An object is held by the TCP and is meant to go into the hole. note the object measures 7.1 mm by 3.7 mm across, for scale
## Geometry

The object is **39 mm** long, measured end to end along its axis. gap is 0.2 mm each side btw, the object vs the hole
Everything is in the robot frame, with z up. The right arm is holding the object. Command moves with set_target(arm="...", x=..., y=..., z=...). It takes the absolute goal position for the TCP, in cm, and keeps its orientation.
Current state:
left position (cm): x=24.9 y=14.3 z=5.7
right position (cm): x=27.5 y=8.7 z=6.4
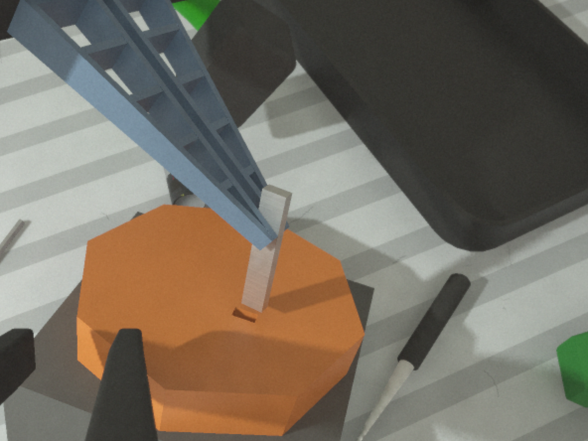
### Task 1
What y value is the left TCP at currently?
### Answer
14.3 cm
